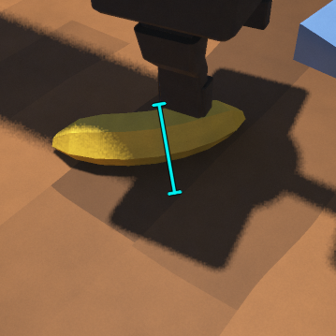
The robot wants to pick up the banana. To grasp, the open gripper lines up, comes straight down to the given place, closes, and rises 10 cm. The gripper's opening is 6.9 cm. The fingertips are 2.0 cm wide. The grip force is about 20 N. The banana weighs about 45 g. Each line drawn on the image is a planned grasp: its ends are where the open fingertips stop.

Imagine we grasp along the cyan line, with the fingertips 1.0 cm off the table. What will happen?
It's held firmly, and lifts cleanly.
